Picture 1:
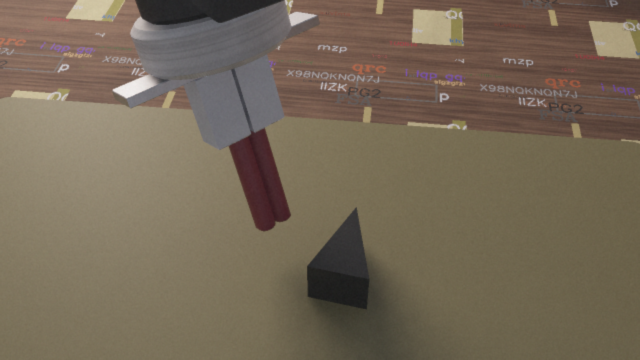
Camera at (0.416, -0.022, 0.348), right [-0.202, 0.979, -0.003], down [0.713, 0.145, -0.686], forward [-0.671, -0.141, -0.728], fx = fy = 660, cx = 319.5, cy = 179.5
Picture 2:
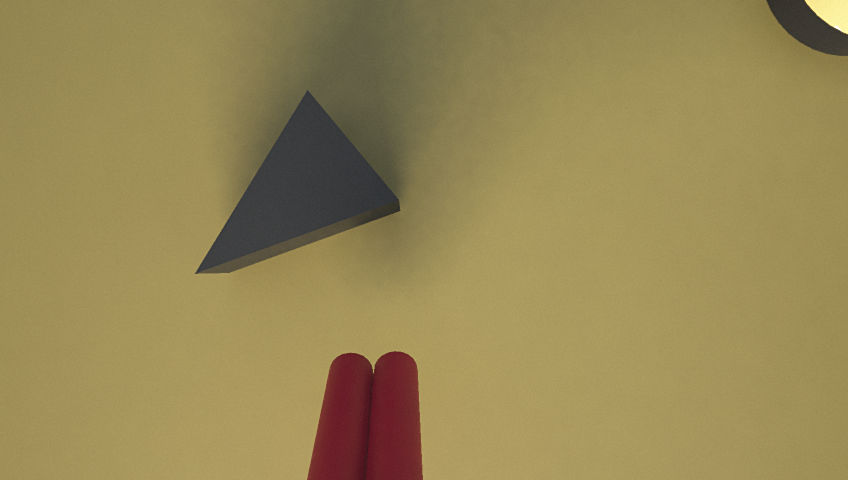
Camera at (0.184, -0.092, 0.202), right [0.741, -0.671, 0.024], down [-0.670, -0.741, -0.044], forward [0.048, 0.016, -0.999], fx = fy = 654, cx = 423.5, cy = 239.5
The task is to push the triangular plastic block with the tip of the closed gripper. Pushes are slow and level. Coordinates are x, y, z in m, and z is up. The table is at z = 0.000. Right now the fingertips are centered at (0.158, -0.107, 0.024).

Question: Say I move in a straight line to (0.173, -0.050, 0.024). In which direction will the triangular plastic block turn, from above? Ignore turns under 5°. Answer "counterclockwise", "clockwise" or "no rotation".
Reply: clockwise

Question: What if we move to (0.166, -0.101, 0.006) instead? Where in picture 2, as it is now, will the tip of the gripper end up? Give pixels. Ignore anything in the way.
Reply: (383, 333)

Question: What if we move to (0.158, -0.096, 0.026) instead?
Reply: (346, 346)

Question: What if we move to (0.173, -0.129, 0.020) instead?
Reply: (471, 395)

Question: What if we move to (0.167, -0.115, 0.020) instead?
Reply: (417, 372)
